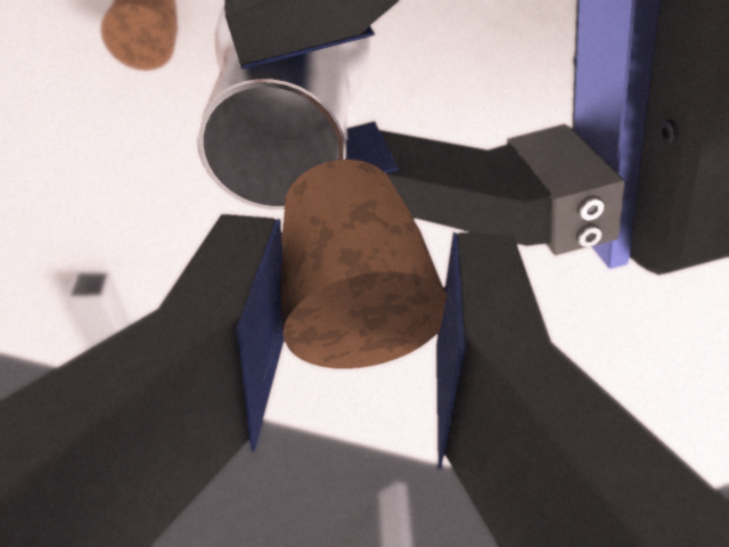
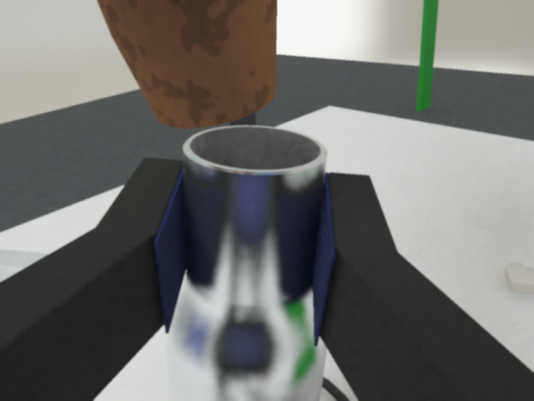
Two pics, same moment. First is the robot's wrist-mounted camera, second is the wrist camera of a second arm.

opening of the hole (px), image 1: (271, 150)
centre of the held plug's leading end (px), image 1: (339, 201)
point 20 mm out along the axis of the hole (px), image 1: (258, 212)
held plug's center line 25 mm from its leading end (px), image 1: (365, 314)
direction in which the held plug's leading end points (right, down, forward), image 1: [-0.19, -0.78, 0.60]
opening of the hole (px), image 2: (255, 145)
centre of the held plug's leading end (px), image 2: (216, 100)
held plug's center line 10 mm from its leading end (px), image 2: (200, 38)
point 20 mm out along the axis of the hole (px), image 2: (260, 38)
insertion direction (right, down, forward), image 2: [-0.05, 0.90, 0.43]
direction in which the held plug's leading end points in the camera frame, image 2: [0.17, 0.82, 0.55]
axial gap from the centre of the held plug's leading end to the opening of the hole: 11.4 mm
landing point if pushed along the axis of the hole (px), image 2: (215, 166)
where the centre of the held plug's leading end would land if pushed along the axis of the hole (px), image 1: (341, 168)

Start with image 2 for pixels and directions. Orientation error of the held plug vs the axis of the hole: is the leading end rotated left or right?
right

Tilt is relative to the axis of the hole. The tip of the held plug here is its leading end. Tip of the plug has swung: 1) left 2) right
2

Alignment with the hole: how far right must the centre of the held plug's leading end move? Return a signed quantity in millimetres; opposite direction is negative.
7.2

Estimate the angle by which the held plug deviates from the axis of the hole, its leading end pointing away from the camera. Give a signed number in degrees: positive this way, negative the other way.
8

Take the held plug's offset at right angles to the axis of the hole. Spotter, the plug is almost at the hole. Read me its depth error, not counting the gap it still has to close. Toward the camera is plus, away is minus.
+11.7 mm

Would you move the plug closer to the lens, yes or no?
No

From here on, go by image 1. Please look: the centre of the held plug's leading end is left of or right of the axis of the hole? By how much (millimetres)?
right, 13.7 mm
